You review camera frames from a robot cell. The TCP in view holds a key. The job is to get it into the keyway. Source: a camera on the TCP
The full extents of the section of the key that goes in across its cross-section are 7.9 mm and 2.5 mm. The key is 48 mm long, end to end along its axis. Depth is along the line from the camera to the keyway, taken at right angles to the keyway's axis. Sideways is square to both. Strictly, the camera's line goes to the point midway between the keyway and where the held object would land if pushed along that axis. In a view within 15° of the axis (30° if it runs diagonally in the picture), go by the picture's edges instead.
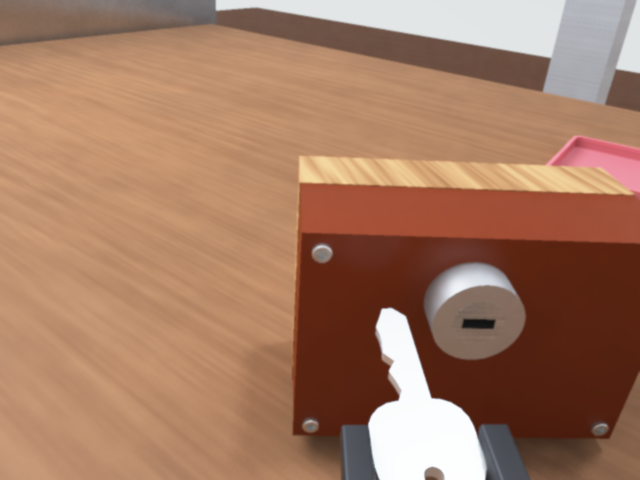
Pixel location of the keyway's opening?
[478, 323]

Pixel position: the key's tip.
[386, 312]

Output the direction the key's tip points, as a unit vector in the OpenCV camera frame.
[-0.10, -0.61, 0.79]

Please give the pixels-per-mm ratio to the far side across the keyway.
3.0

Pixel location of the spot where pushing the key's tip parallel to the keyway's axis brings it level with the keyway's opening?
[384, 305]

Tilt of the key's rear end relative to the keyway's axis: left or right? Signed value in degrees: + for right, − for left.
1

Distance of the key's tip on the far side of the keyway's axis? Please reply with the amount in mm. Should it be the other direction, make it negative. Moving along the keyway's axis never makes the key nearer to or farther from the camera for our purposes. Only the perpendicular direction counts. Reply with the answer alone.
-14.8

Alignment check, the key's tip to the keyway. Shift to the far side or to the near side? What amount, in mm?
14.8 mm to the far side

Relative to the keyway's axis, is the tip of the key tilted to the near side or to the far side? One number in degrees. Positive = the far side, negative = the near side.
-9

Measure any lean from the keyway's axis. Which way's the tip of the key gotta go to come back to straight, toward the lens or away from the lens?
Away
